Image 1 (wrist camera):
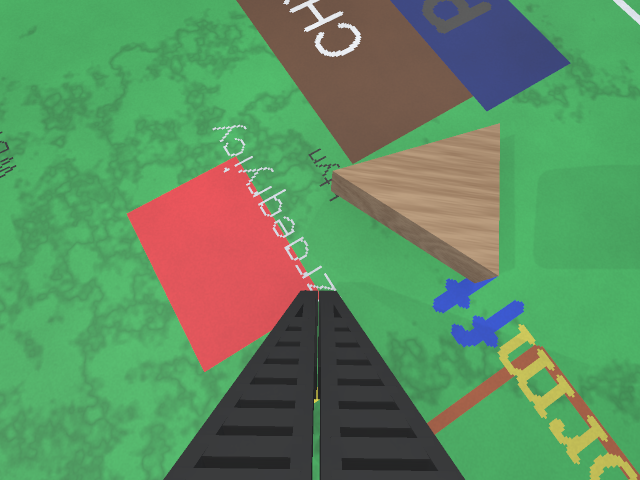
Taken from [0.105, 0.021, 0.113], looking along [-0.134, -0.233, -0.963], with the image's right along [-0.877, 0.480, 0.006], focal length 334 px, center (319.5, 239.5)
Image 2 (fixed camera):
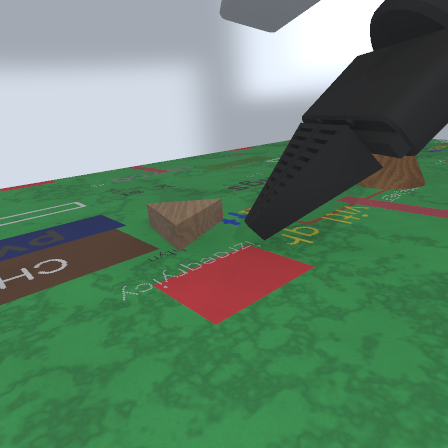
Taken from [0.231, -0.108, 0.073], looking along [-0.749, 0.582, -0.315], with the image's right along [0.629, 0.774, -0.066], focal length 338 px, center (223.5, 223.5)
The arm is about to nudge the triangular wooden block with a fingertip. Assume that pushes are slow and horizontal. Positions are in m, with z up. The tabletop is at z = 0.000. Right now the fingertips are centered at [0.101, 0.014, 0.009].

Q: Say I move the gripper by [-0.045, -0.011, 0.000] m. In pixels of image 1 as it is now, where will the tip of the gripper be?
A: [422, 210]

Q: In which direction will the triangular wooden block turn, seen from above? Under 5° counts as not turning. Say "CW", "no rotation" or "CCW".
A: no rotation
